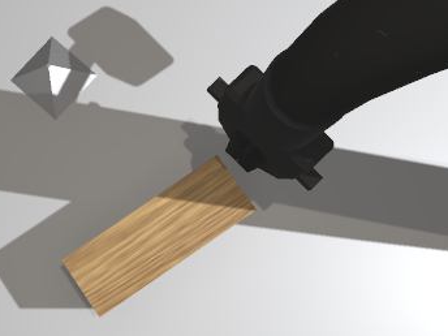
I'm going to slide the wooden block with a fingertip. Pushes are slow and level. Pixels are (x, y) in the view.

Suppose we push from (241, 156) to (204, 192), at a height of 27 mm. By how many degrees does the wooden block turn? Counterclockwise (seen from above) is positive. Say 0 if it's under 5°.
0
